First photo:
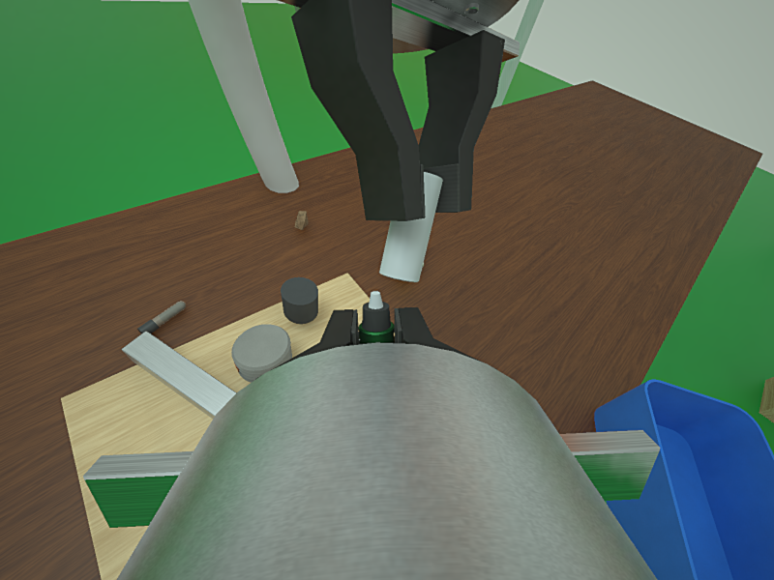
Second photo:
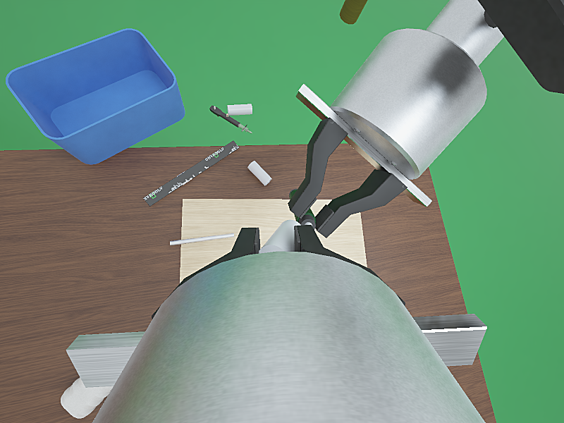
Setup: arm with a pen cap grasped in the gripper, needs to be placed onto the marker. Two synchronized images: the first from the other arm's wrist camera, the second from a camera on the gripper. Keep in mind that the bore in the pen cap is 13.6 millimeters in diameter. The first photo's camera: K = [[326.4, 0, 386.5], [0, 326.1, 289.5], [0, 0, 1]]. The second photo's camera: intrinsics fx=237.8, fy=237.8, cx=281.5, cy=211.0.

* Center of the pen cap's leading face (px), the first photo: (399, 277)
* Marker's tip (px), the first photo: (375, 293)
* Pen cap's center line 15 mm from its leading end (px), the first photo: (406, 242)
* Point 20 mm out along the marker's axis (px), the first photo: (373, 244)
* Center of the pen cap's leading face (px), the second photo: (291, 231)
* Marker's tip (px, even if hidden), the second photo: (309, 229)
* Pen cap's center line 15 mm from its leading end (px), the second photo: (285, 239)
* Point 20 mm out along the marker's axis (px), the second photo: (314, 240)
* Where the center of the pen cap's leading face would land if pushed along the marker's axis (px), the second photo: (290, 229)
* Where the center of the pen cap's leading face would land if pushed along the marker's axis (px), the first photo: (399, 285)
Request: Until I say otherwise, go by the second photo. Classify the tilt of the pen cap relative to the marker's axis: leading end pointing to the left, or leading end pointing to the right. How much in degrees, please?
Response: 17° right
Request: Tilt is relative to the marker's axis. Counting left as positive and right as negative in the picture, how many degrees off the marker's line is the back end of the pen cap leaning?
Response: 17°
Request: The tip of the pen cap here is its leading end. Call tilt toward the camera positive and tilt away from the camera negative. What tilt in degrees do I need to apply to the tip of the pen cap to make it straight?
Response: +5°
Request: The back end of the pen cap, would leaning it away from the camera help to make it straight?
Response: Yes
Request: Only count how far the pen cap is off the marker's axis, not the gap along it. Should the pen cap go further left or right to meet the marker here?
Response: right
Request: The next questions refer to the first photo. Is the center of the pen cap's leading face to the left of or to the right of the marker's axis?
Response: Right
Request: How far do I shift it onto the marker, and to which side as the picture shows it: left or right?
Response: 9.8 mm to the left
